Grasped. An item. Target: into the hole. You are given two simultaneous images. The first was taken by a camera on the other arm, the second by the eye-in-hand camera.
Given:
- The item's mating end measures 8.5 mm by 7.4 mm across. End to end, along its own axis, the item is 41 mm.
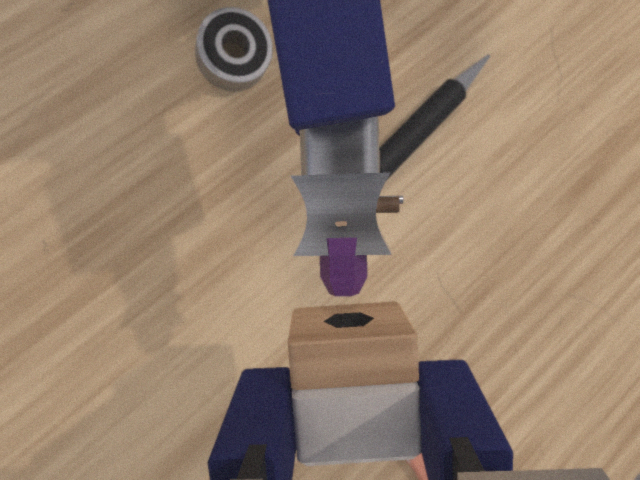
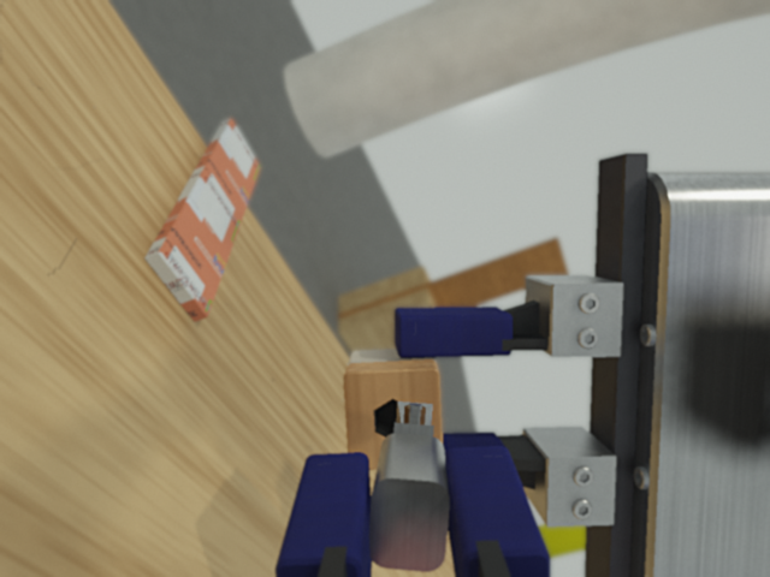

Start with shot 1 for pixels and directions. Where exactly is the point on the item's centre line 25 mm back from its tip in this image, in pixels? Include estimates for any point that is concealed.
[340, 153]

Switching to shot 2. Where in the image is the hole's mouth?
[393, 420]

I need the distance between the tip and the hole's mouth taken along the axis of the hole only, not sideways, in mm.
6.3 mm

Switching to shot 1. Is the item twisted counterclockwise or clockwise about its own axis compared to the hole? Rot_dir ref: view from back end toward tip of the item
Clockwise

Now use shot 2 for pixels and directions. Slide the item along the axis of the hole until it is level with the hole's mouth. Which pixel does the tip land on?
[412, 422]

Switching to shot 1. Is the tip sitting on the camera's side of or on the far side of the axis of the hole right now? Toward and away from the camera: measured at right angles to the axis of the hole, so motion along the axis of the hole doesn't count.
Camera's side

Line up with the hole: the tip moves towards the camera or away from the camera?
Away

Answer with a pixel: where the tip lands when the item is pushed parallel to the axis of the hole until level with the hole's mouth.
[346, 326]

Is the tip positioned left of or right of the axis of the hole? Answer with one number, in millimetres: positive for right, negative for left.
-0.6

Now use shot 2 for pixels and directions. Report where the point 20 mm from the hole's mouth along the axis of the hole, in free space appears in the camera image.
[393, 455]

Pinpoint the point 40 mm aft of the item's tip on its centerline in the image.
[408, 521]

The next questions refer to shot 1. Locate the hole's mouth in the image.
[348, 319]

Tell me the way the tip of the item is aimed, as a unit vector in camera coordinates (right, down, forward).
[0.03, 0.99, 0.12]

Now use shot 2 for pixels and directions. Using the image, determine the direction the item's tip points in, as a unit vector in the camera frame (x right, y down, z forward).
[0.06, -0.08, 0.99]

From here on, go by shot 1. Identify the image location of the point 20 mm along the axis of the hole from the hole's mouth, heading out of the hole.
[342, 215]

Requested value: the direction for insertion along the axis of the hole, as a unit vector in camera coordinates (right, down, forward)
[0.07, 0.99, 0.16]

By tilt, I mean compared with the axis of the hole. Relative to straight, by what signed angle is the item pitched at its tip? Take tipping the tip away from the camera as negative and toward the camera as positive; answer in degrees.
+3°

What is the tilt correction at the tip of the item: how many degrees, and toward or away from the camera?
3° away from the camera

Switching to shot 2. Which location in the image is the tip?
[413, 432]

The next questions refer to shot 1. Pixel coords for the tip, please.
[344, 293]
